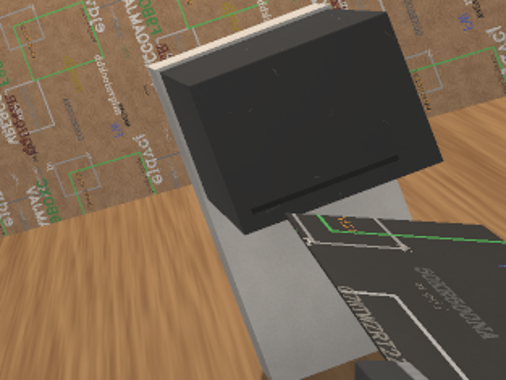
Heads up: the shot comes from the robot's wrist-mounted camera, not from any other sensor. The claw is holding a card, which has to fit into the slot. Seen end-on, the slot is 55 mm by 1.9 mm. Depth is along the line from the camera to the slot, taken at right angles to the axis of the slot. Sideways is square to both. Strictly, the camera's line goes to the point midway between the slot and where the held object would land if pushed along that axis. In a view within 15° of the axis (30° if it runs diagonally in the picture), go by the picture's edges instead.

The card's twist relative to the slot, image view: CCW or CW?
CW
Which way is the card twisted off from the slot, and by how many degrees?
Clockwise, 20°
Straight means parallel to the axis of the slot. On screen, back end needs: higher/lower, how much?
Higher, 9°
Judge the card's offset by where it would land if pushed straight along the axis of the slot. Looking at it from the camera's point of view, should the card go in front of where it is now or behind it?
front
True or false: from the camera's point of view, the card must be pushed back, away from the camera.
False
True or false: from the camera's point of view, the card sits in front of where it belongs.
False
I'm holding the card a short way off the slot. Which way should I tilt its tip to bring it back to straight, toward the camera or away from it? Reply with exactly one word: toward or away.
toward
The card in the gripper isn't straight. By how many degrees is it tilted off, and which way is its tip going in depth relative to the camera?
6°, tip away from the camera
